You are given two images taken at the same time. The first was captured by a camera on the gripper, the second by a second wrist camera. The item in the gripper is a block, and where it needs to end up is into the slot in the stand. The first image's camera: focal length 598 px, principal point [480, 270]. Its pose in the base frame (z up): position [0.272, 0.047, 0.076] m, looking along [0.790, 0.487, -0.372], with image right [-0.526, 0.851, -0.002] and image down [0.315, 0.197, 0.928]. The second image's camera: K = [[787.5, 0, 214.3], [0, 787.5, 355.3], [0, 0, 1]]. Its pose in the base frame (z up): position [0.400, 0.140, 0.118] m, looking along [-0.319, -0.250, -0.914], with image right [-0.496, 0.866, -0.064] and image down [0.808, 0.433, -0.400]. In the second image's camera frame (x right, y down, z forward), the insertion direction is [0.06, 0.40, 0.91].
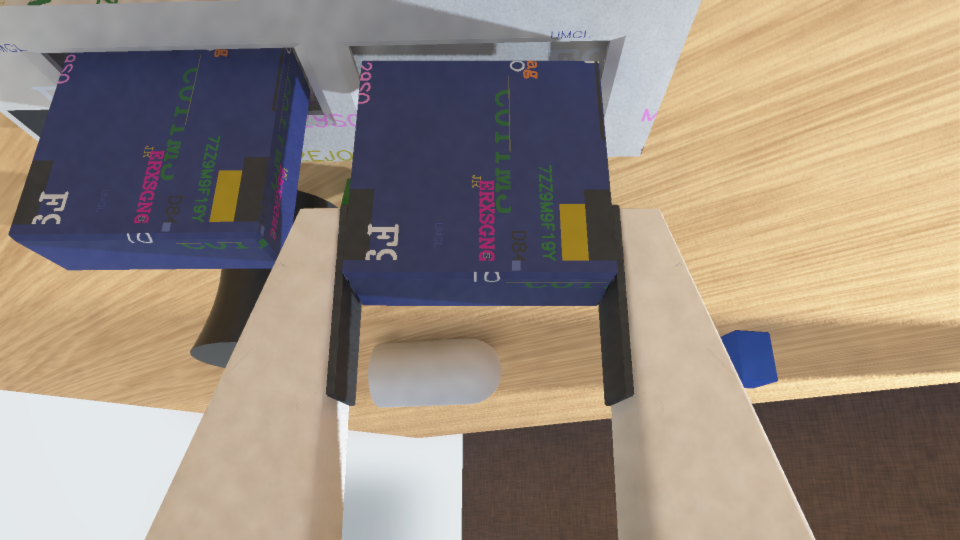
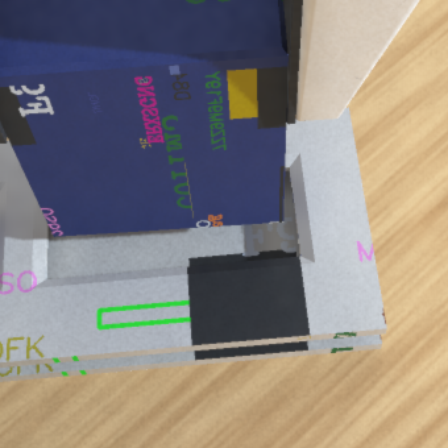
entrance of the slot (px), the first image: [480, 84]
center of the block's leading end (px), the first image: [480, 84]
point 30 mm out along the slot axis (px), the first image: [479, 243]
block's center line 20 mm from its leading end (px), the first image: [480, 189]
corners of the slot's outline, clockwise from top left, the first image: [347, 51], [610, 45], [594, 114], [370, 118]
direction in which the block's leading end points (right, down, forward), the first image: [0.00, -0.93, 0.37]
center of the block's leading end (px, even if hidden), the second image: [168, 198]
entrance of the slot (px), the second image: [169, 218]
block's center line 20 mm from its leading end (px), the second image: [151, 116]
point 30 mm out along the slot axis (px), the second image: [142, 91]
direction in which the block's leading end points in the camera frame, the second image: [0.06, 0.40, 0.91]
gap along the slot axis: 2.1 mm
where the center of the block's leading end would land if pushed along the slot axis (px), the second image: [169, 205]
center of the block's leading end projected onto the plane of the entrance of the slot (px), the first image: [480, 74]

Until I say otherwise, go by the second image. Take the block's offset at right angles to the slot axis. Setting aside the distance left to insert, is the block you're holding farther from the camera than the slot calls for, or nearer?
Farther

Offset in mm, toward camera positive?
-2.6 mm

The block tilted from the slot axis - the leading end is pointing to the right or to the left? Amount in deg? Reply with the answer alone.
0 deg

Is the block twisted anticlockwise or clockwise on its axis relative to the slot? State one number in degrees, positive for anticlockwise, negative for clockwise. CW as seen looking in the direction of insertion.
-2

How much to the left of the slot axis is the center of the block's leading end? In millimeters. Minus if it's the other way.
-0.5
